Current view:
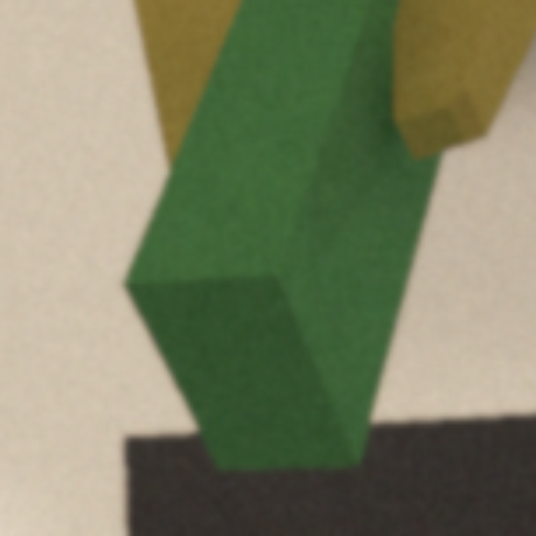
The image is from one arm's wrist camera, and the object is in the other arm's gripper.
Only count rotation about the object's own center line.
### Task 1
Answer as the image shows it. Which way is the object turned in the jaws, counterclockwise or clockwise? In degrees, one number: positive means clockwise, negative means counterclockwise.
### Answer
7
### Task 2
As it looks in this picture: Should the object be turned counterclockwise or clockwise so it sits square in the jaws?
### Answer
Counterclockwise
